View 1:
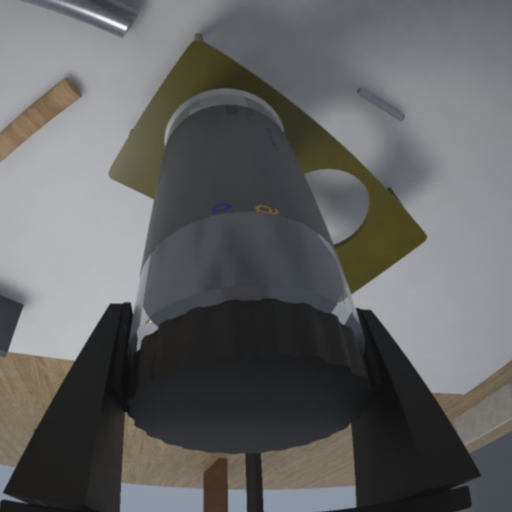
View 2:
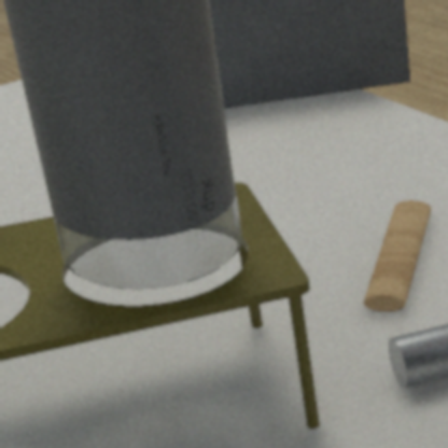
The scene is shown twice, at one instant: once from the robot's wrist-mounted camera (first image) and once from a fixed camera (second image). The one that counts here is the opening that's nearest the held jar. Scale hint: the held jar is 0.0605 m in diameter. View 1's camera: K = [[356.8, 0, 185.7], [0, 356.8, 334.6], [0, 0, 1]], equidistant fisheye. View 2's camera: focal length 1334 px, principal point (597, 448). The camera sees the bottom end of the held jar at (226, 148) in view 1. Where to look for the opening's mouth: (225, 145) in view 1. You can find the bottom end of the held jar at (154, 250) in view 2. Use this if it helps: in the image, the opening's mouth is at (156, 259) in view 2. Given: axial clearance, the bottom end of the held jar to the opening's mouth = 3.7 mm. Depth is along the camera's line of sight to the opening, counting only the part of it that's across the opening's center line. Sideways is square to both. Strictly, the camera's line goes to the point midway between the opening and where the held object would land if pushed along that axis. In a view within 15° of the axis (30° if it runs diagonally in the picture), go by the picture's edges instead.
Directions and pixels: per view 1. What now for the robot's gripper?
It's lined up and straight, so guide it straight in.
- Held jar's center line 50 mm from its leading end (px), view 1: (232, 198)
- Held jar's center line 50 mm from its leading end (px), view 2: (129, 114)
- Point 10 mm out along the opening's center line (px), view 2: (151, 234)
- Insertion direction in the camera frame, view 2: [-0.01, 0.81, 0.59]
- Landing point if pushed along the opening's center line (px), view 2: (156, 259)
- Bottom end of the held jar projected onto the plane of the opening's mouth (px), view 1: (225, 145)
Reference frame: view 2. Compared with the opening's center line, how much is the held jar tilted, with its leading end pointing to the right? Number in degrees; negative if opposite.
-1
